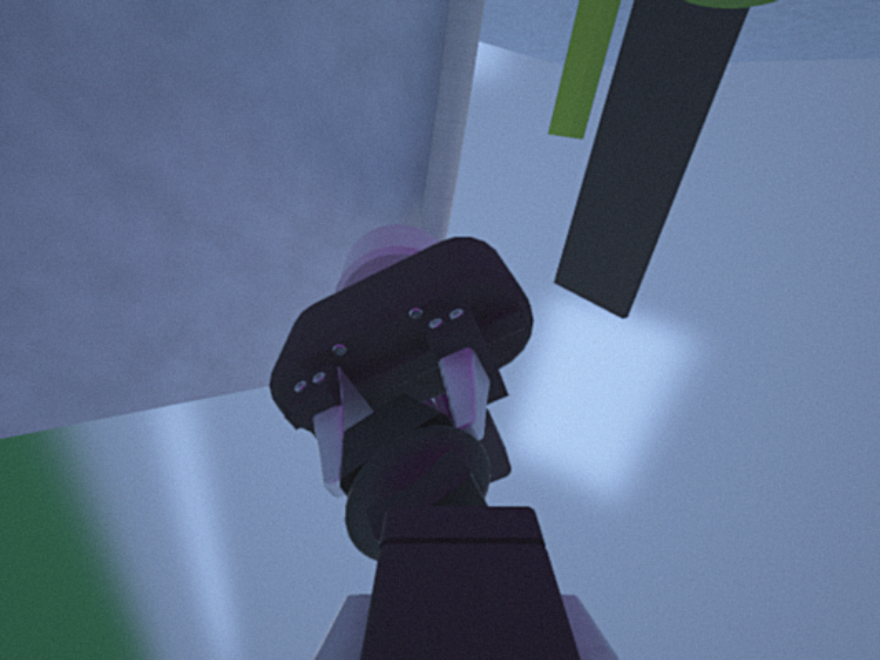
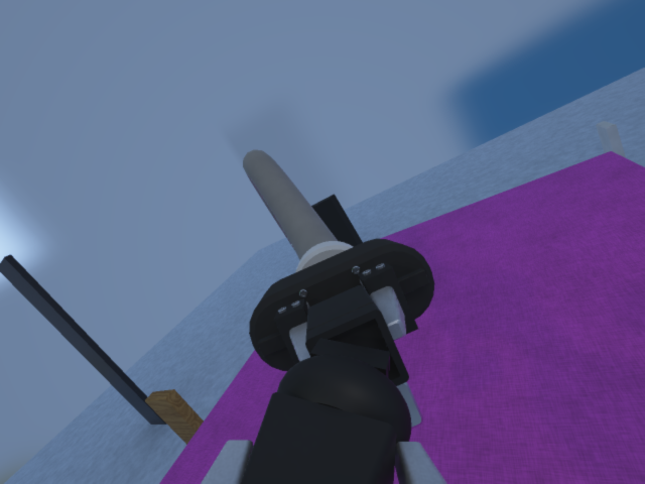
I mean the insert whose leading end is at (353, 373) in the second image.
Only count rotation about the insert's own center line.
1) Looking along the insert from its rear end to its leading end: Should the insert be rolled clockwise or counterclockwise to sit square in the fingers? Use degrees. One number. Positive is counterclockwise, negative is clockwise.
-3
